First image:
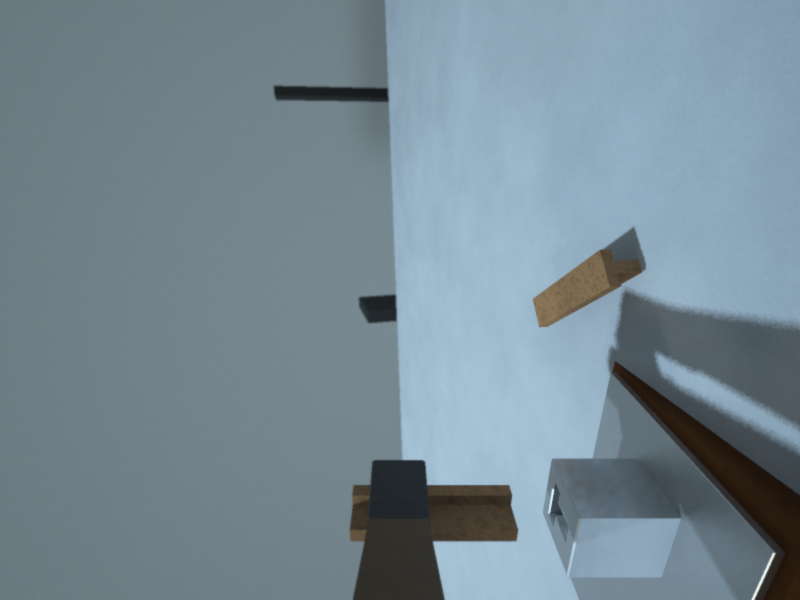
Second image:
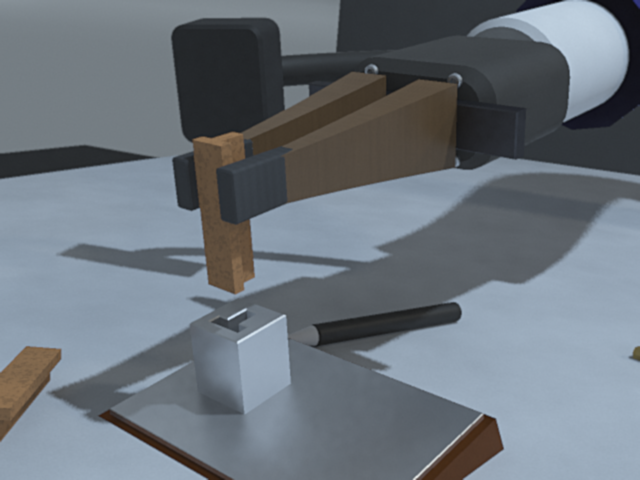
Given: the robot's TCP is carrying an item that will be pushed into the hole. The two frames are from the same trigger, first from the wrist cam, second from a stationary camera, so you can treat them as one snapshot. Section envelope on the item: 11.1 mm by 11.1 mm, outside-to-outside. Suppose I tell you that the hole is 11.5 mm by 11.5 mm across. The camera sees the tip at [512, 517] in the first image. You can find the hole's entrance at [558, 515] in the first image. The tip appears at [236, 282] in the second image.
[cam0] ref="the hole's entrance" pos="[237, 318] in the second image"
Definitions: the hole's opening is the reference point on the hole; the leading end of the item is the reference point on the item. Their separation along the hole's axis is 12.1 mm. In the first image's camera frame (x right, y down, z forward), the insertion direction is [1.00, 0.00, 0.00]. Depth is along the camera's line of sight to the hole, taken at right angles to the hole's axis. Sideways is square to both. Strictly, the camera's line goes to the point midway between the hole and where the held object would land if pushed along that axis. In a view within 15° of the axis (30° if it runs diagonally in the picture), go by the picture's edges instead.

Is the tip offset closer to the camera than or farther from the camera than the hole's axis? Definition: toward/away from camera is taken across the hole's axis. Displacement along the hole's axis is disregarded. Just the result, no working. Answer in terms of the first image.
farther
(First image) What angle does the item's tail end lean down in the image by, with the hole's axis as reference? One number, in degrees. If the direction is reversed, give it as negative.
0
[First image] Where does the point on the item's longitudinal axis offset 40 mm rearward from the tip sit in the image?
[360, 517]
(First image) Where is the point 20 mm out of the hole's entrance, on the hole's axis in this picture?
[482, 515]
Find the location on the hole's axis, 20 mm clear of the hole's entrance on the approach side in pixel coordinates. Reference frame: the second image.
[231, 255]
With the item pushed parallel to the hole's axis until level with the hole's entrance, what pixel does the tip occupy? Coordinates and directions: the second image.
[239, 320]
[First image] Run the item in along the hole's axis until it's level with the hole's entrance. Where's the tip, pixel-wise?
[557, 517]
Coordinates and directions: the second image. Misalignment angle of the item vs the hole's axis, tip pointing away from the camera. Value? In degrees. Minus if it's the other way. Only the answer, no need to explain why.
0
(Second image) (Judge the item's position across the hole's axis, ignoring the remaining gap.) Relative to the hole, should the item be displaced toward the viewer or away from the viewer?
Away from the viewer
